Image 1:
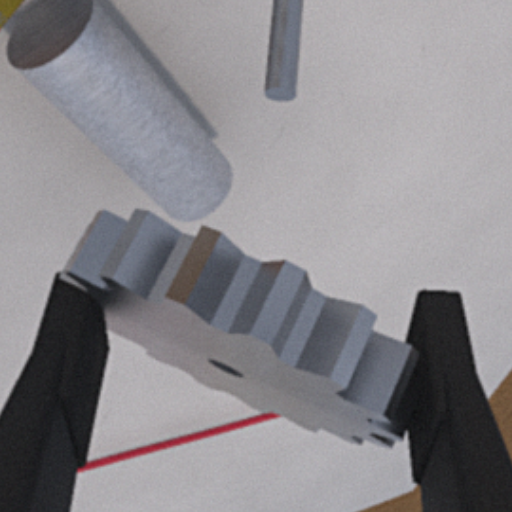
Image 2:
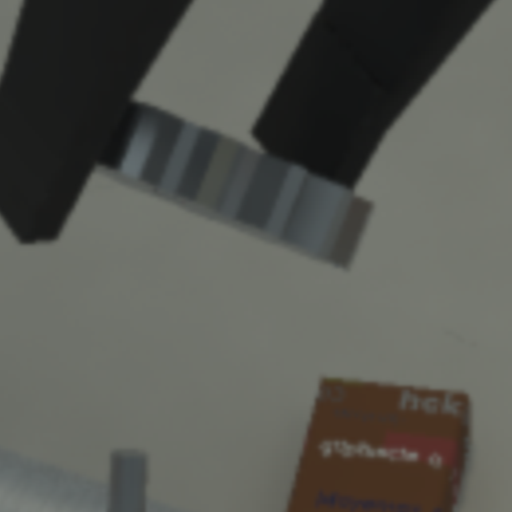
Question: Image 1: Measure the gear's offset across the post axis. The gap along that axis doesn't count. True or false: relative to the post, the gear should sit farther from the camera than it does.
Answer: True
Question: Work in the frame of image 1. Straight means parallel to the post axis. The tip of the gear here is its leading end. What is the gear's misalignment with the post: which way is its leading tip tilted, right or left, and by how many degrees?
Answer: Right, 20 degrees
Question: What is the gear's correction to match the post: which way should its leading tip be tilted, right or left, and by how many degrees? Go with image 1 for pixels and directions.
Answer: Left, 20 degrees
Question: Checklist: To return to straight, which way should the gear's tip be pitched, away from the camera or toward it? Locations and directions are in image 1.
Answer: The tip should be pitched 6° toward the camera.
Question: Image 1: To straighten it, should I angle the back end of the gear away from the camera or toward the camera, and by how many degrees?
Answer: Away from the camera, 6 degrees
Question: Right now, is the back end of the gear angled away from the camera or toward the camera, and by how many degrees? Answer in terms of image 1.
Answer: Toward the camera, 6 degrees
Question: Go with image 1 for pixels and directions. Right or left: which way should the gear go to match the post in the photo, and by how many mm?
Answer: Right, 1.1 mm
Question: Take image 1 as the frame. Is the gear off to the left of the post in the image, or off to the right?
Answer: It's off to the left.
